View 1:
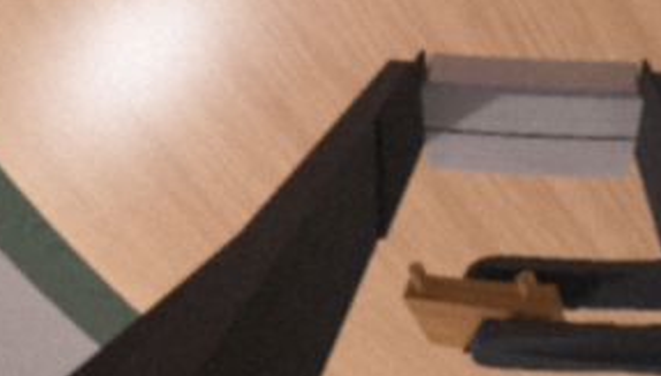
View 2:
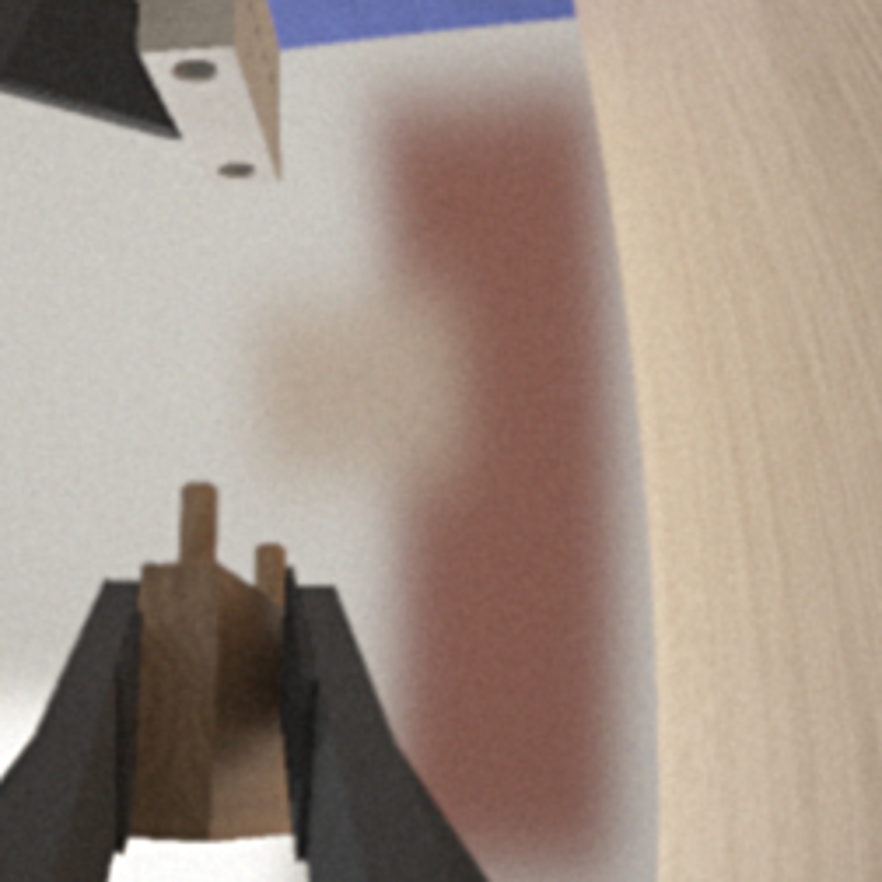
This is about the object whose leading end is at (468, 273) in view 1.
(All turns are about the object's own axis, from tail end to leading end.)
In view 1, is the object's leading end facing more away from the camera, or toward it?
Toward
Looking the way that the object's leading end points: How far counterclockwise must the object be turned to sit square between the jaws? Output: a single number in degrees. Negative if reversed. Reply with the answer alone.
-19
